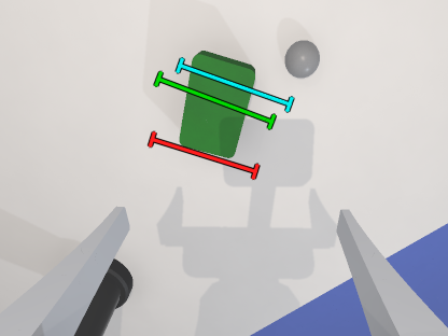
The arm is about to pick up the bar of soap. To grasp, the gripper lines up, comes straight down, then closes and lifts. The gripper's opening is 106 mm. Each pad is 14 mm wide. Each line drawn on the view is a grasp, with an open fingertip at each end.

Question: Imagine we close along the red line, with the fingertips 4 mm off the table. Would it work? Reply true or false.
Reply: false
